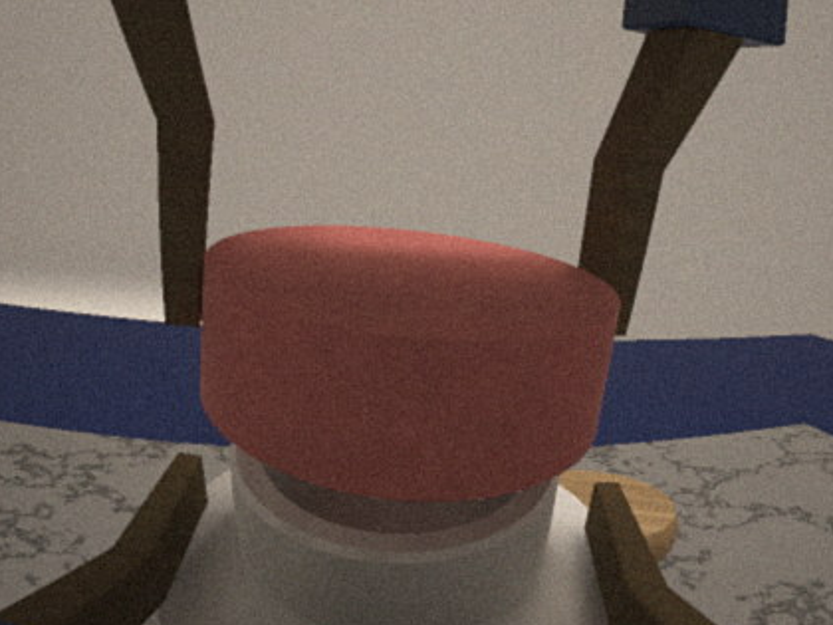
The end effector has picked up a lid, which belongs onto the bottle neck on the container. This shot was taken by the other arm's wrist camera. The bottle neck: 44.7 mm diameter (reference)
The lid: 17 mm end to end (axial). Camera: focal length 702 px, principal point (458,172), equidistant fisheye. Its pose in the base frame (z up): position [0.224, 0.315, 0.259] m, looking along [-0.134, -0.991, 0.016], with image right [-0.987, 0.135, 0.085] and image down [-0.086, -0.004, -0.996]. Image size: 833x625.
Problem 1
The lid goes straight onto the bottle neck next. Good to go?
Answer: No. Tilt the lid's tail end 3° left and 7° to the near side, pivoting on its leading end. Shift the lid 0.6 mm to the far side. Then push it straight on.
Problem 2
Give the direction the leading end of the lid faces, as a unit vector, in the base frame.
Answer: [0.02, -0.12, -0.99]
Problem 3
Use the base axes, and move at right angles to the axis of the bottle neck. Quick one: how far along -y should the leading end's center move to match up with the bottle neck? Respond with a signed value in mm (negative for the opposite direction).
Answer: +0.6
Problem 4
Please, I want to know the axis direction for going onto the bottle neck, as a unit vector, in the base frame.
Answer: [-0.04, -0.23, -0.97]
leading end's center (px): (399,396)
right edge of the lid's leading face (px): (589,409)
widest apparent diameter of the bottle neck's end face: 318 px
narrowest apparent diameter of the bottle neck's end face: 183 px
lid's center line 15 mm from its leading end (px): (411,286)
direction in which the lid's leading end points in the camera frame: [-0.12, 0.99, 0.10]
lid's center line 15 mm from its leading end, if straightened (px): (404,290)
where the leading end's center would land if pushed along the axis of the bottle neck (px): (397,446)
